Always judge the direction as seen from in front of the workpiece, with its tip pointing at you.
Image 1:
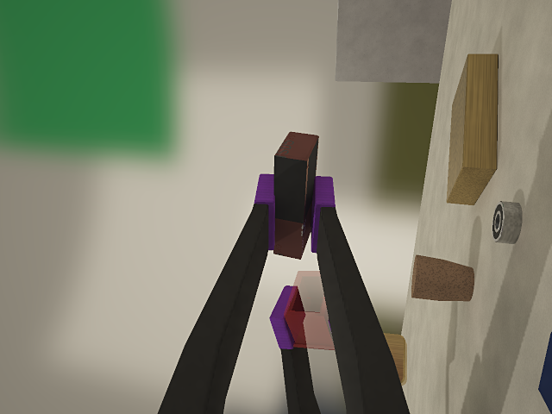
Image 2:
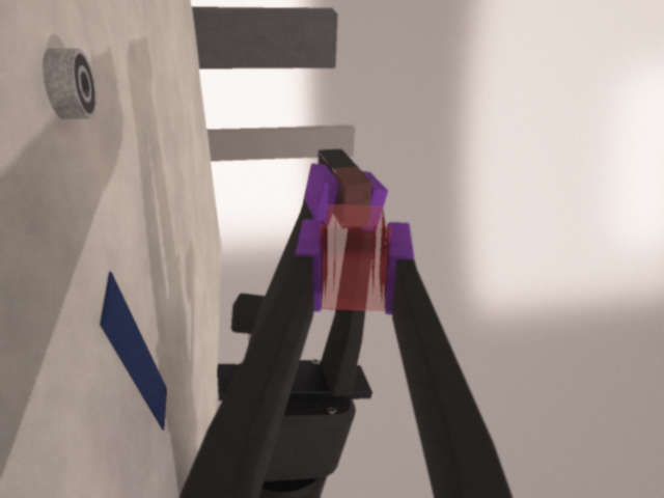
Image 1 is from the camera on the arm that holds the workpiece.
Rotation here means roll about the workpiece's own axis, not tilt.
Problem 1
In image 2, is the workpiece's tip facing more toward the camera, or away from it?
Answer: Toward

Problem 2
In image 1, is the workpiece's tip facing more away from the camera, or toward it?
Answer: Away

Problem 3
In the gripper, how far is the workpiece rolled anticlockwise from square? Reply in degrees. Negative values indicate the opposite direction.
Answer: 12.8
